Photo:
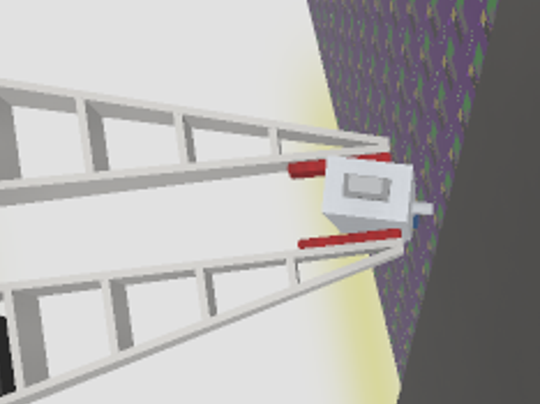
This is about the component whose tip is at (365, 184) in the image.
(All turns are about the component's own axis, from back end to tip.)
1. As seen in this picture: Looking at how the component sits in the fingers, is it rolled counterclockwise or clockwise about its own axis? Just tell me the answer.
Clockwise
